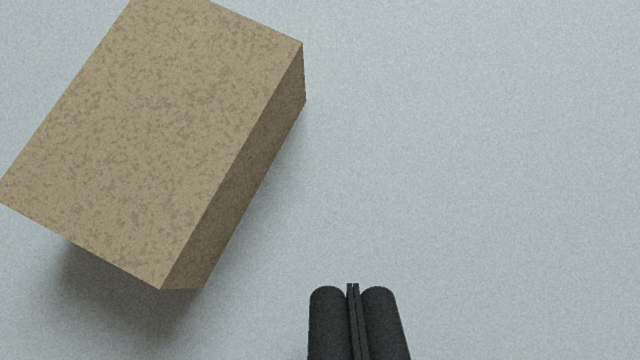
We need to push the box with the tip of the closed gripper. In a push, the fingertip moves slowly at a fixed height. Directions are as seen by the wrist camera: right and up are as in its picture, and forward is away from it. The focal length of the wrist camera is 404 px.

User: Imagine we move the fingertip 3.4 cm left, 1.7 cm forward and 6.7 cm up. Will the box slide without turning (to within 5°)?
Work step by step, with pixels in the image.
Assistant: The push goes from (351, 300) to (248, 92).
In the image, it goes mostly up.
The center of mass is at (177, 139). Projected to the push's height, it's at (166, 128).
The push's line passes right of the center of mass.
Pushing up, right of the center of mass, turns it counterclockwise.
Answer: No.

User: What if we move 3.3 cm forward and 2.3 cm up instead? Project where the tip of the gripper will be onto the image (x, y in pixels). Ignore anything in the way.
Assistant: (345, 216)

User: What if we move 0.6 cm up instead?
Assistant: (351, 282)

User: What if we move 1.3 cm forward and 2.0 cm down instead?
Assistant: (348, 350)

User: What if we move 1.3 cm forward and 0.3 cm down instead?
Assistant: (348, 299)

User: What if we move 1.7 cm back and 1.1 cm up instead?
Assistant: (356, 276)

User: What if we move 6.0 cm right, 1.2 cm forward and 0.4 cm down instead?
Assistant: (529, 301)
